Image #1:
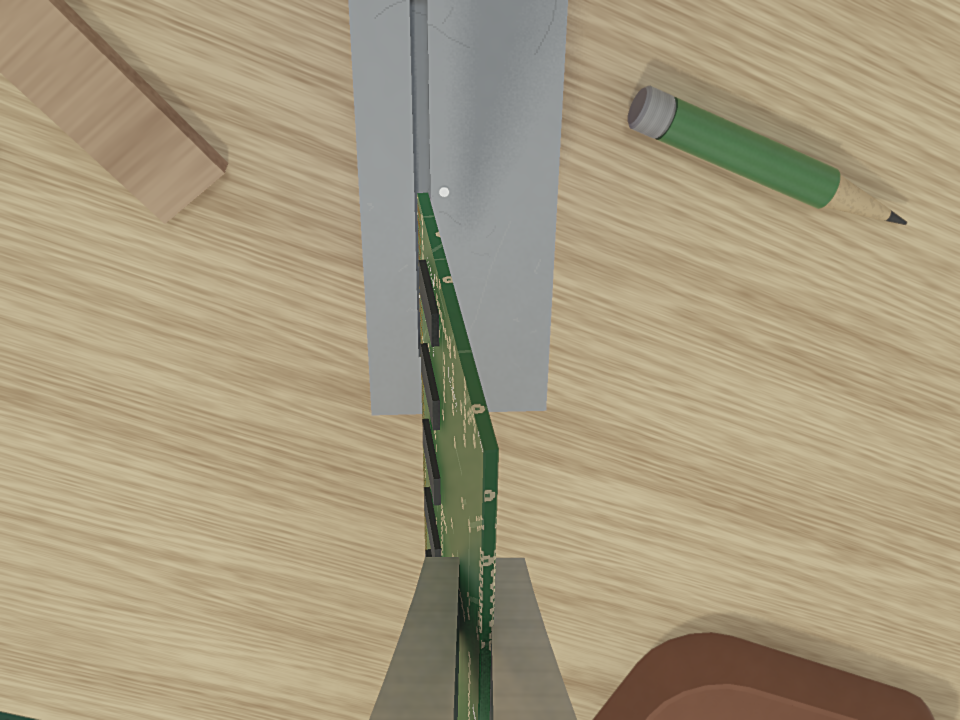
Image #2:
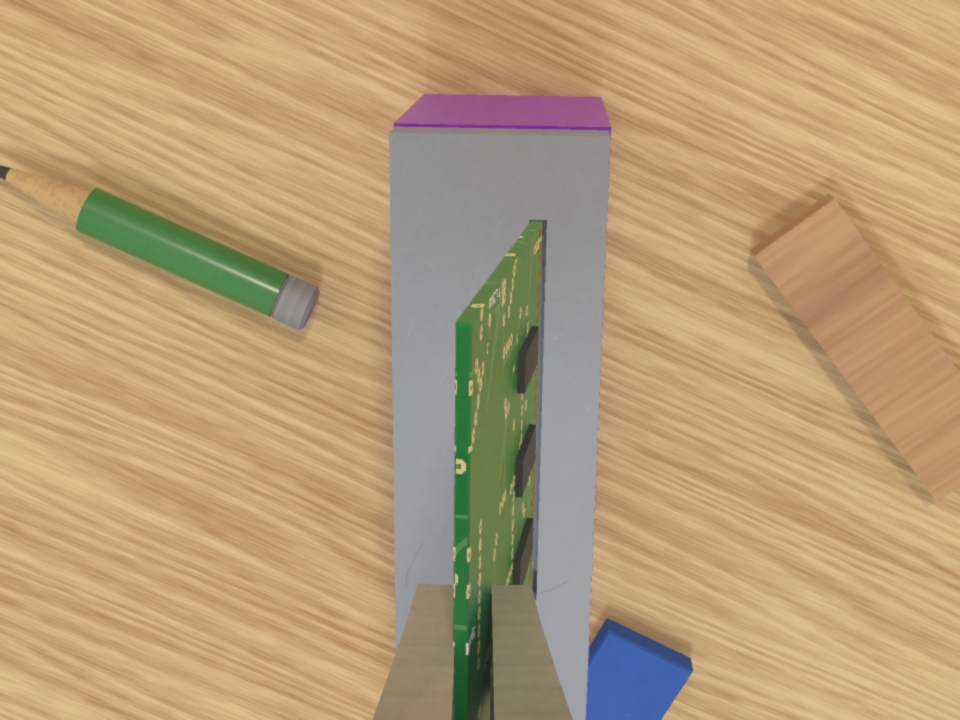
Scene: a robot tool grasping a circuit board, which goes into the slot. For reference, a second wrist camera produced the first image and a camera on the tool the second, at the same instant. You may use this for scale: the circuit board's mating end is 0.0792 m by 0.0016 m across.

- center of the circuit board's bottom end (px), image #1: x=426, y=410
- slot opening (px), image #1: x=422, y=191
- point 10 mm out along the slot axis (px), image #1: x=423, y=212
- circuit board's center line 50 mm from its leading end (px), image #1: x=473, y=647
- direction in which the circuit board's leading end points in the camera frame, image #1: [-0.16, -0.56, 0.81]
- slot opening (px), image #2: x=533, y=419
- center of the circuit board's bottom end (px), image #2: x=529, y=484
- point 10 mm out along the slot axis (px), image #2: x=531, y=438
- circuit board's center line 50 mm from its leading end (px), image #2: x=474, y=651
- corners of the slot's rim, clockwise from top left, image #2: x=529, y=220, x=546, y=220, x=536, y=599, x=520, y=599
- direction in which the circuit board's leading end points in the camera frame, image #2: [0.16, -0.27, 0.95]
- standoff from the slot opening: 60.0 mm
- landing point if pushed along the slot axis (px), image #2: x=536, y=359
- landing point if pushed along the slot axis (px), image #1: x=421, y=246
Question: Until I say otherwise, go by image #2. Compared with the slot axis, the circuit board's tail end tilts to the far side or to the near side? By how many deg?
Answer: near side, 2°
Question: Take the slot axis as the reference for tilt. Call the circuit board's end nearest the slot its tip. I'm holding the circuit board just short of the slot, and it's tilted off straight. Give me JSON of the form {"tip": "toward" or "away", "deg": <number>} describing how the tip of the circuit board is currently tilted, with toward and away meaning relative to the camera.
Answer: {"tip": "away", "deg": 2}
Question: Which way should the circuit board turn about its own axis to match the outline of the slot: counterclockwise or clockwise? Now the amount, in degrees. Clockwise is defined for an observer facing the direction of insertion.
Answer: 0°
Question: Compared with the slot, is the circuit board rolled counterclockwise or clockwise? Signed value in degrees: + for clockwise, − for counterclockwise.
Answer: 0
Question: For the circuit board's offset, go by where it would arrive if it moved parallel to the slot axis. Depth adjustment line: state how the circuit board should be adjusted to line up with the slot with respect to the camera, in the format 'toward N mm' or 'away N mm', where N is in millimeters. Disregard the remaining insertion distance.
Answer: away 12.6 mm
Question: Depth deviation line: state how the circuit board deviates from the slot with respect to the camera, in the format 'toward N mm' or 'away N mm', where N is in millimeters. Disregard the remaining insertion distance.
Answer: toward 12.6 mm
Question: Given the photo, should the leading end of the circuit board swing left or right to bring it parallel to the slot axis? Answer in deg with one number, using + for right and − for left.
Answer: -6
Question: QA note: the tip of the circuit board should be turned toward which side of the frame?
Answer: Left
